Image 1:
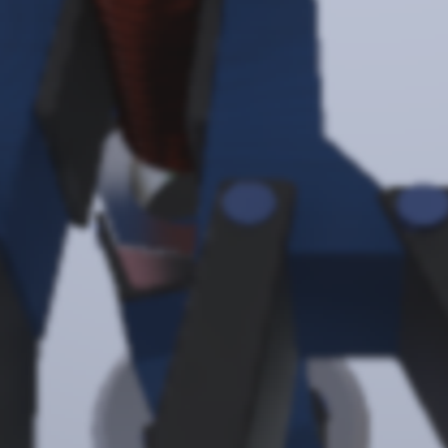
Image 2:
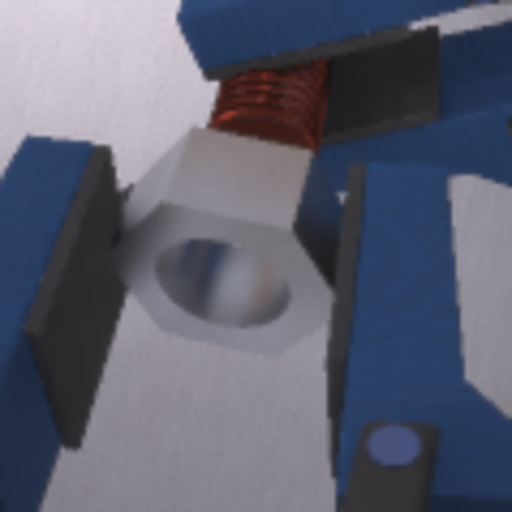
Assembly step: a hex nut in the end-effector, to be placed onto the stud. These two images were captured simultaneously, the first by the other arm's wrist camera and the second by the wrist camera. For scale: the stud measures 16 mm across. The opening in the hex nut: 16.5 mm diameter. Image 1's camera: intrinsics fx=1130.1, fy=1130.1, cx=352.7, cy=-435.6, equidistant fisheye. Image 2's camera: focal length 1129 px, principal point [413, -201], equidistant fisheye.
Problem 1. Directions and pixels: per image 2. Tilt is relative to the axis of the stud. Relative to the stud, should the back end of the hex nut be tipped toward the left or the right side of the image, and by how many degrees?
Toward the right side, 4 degrees
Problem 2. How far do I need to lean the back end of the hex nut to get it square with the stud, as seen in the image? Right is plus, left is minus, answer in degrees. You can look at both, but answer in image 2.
4°
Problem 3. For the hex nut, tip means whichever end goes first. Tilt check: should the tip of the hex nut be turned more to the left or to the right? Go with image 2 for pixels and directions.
left
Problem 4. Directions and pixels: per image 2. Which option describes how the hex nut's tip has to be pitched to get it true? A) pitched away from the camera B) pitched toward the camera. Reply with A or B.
A
